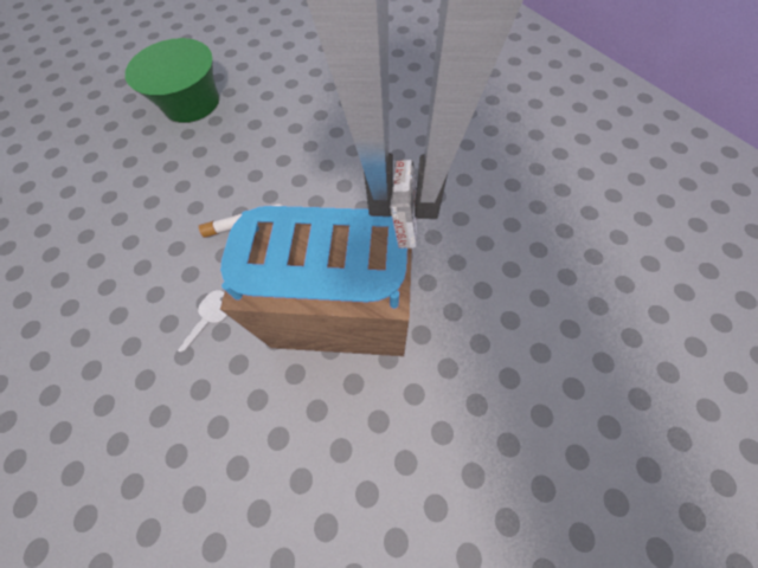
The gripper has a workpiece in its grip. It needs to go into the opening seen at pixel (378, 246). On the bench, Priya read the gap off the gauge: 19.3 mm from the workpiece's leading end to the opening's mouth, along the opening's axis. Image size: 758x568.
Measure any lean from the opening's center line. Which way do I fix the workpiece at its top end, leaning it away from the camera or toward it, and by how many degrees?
Toward the camera, 5°
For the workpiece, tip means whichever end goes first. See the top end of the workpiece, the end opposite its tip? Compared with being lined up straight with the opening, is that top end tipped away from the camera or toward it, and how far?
Away from the camera, 5 degrees.
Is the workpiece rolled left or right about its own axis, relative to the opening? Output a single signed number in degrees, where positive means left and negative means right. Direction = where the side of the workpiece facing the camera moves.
1
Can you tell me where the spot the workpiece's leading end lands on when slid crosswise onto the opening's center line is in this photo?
(376, 226)
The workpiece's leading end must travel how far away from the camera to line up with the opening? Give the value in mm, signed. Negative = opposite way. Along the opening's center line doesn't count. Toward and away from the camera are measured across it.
0.3
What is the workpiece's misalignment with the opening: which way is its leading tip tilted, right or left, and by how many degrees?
Right, 8 degrees
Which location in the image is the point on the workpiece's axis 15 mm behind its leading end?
(405, 205)
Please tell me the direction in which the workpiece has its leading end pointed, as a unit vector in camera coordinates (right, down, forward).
[0.17, 0.49, 0.86]
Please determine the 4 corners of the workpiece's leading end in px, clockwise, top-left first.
(404, 207), (416, 207), (414, 247), (401, 247)
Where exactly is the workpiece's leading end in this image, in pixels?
(408, 226)
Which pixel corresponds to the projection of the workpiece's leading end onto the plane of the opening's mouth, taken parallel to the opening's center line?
(407, 246)
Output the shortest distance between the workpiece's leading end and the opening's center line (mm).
15.6 mm
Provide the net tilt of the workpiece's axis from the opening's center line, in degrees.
9 degrees
